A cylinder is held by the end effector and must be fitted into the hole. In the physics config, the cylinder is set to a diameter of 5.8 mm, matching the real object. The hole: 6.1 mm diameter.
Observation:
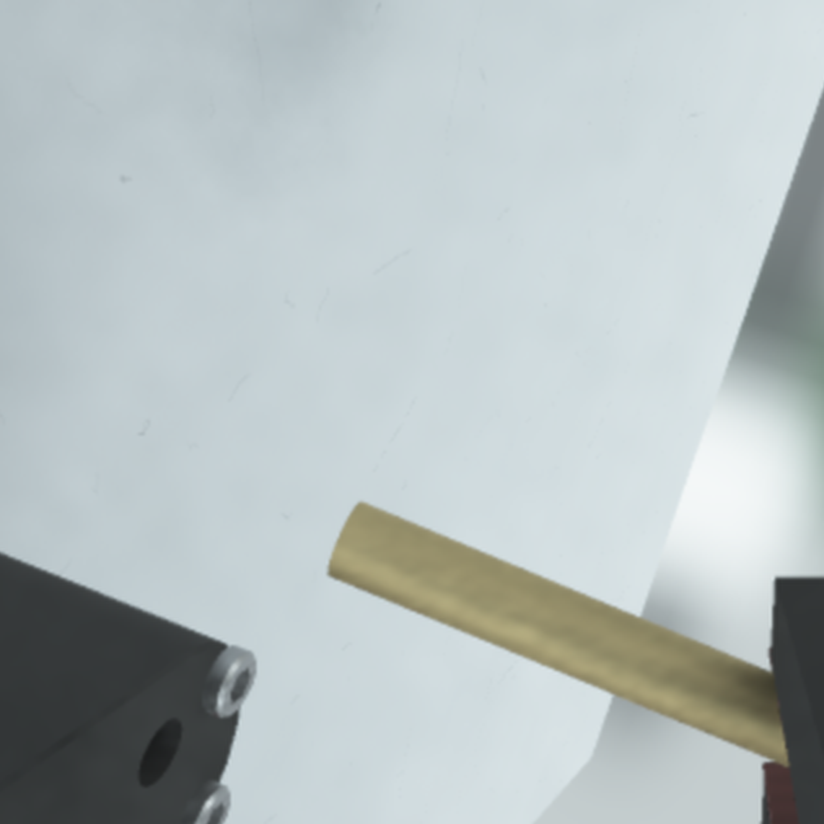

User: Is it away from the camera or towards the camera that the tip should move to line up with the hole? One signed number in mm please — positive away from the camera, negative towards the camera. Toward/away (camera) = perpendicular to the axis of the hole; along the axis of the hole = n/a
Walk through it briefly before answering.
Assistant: Tip at (344, 538), hole at (160, 752)
Gap along the axis ≈ 14.1 mm
Pushed straight in, it lands at (172, 472)
Its miss has a component of 108.8 px towards the camera
Scale that way ≈ 5.55 px/mm
Offset = 108.8 / 5.55 = 19.6 mm
Answer: 19.6
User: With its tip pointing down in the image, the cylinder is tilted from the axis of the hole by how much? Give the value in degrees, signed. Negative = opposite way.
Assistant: 0
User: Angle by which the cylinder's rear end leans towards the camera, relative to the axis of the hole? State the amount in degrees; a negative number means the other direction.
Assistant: -11
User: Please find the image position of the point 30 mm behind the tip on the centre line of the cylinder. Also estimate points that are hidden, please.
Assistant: (733, 700)
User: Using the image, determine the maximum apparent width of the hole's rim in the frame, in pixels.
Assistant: 76 px
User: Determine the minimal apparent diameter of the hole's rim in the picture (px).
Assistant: 29 px
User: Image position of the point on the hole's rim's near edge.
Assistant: (145, 749)
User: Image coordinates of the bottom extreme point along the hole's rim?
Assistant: (144, 787)
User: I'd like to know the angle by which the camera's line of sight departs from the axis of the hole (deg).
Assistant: 67°
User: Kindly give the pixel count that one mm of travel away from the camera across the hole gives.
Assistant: 4.9
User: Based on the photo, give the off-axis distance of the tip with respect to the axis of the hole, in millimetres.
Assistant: 28.1 mm
